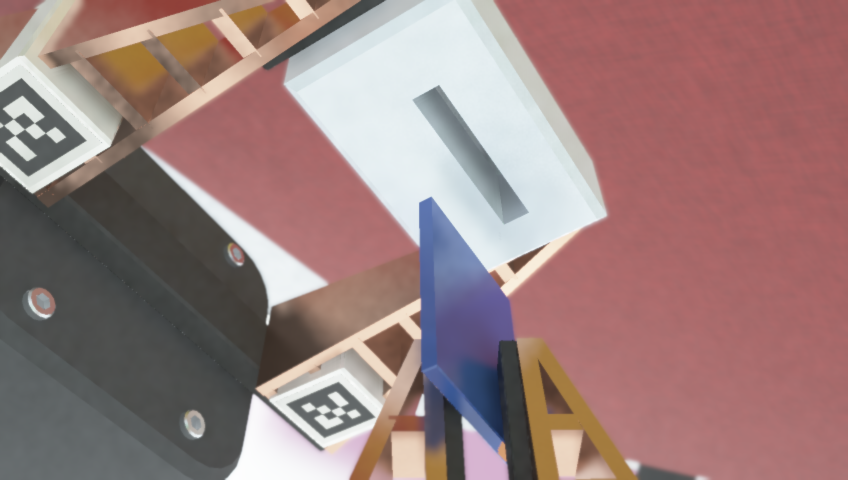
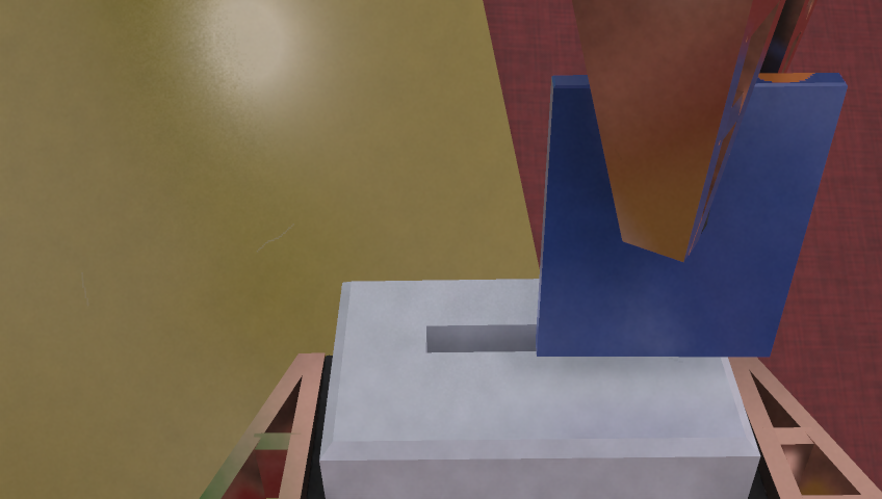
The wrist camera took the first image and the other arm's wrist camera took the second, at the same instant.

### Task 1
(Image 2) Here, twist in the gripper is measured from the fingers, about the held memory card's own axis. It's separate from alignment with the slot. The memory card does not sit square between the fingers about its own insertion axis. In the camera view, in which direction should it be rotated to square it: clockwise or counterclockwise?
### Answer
Clockwise

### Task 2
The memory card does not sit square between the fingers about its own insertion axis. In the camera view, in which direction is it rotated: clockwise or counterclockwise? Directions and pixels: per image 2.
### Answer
Counterclockwise

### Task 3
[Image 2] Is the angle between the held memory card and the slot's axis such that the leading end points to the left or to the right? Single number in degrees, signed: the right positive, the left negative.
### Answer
0

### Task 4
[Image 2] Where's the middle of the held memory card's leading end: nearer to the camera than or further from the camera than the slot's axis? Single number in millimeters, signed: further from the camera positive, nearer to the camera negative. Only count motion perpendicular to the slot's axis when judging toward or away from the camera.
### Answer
-5

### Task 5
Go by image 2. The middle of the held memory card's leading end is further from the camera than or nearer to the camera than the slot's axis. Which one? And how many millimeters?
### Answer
nearer, 5 mm

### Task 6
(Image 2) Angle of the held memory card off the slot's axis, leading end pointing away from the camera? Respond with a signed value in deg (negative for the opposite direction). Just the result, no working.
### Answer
0

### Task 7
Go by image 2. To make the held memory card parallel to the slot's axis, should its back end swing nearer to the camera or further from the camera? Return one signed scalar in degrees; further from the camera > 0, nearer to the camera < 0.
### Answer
0
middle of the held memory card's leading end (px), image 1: (466, 252)
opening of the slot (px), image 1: (473, 159)
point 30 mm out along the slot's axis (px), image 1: (487, 304)
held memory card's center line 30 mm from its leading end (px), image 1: (478, 412)
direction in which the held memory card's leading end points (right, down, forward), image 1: [-0.01, -0.64, 0.77]
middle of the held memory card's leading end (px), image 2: (650, 350)
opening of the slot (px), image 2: (540, 337)
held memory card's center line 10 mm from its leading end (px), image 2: (663, 278)
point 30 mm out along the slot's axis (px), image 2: (554, 111)
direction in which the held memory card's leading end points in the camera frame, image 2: [0.02, 0.78, 0.63]
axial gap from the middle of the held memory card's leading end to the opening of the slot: 6 mm
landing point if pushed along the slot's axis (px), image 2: (644, 386)
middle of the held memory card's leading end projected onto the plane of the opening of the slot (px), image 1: (464, 229)
